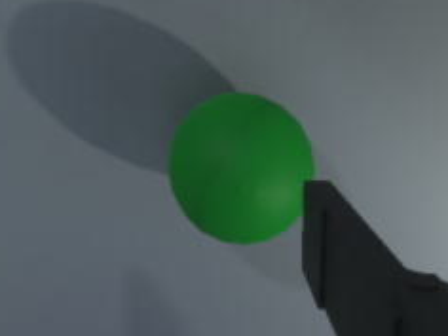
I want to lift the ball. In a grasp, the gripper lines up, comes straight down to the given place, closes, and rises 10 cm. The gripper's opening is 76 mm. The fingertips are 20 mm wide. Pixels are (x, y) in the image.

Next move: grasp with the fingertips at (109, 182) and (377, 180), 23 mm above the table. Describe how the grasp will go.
It's held firmly, and lifts cleanly.
